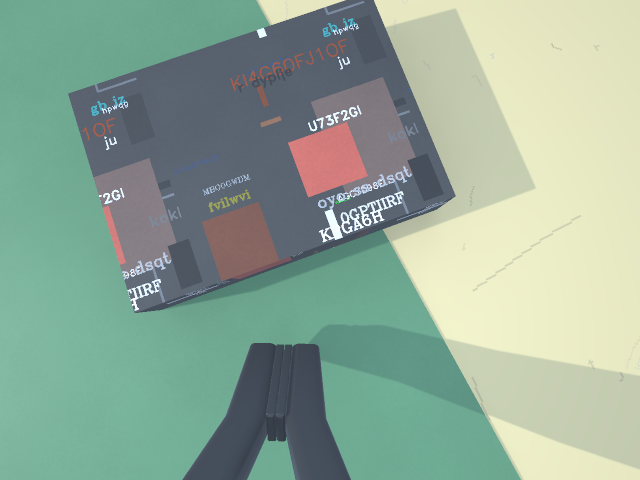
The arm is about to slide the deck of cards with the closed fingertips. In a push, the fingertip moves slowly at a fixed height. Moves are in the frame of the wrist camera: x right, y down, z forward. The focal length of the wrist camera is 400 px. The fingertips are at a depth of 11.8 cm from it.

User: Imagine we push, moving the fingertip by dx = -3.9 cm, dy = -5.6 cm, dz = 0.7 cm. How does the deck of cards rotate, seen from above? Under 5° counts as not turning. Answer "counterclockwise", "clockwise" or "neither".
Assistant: clockwise
